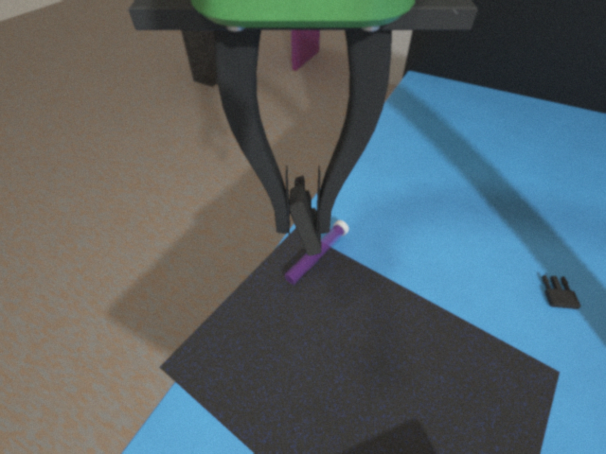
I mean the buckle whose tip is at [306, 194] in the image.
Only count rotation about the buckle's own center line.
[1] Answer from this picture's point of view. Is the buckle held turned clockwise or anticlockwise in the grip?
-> anticlockwise

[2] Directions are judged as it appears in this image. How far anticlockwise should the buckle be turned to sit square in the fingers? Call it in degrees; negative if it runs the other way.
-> -19

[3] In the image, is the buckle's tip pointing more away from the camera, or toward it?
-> away

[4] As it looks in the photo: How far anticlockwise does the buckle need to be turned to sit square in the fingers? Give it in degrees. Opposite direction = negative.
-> -19
